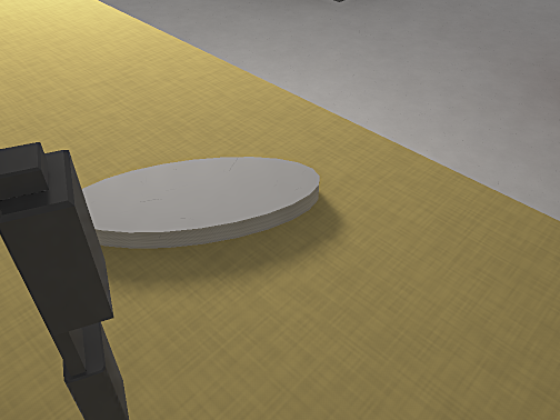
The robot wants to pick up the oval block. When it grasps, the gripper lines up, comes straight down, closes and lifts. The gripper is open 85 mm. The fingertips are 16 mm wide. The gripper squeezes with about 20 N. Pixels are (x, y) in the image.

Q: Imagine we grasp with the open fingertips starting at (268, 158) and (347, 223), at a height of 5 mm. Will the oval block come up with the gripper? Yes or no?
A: No
